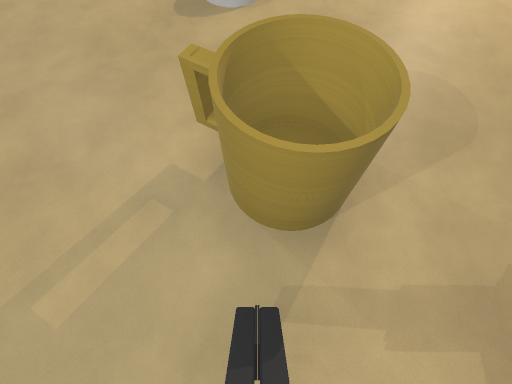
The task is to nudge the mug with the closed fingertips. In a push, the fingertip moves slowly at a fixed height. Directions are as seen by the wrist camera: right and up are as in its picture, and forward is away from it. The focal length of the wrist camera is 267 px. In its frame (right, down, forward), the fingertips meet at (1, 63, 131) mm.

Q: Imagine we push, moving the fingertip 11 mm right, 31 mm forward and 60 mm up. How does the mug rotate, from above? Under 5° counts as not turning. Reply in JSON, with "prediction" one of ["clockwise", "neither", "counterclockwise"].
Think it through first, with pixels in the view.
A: The push goes from (257, 320) to (275, 197).
In the view, it goes mostly up.
The center of mass is at (285, 138). Projected to the push's height, it's at (282, 157).
The push's line passes through the center of mass.
Pushing up, through the center of mass, slides it with almost no turn.
Answer: {"prediction": "neither"}

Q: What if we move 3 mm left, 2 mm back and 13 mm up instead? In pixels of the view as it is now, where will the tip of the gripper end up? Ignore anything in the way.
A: (250, 295)

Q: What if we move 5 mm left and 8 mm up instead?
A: (247, 303)
